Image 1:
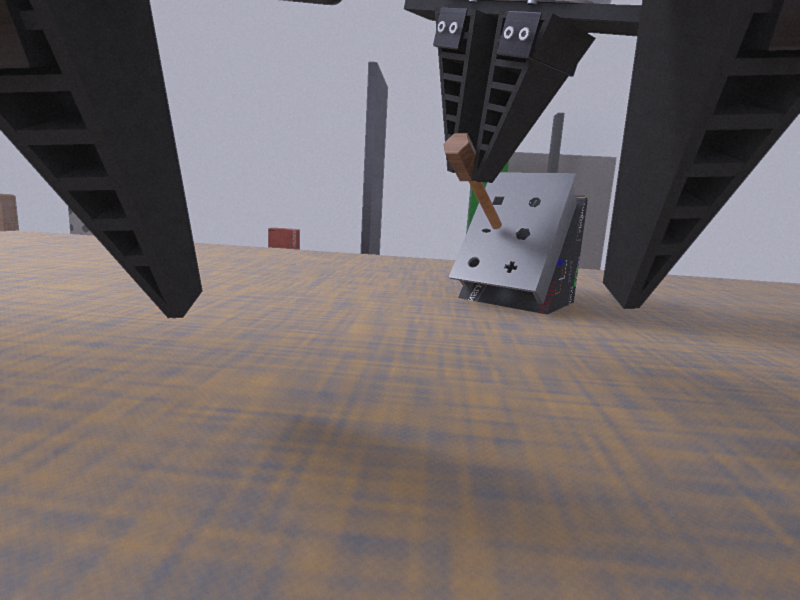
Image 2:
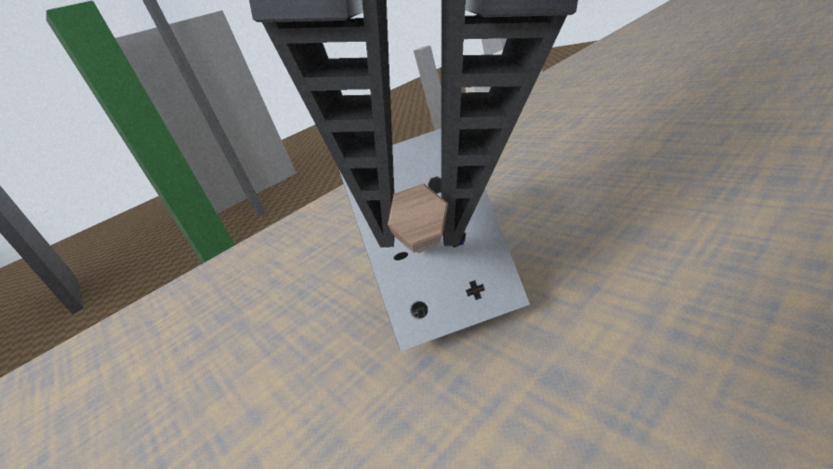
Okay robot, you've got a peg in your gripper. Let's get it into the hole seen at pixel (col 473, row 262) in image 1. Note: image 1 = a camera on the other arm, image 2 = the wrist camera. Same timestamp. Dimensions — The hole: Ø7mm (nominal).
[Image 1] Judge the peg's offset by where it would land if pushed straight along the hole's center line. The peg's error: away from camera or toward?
Away from the camera.
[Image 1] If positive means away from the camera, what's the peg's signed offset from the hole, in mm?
+12 mm
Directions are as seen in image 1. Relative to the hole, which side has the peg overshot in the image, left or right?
Right
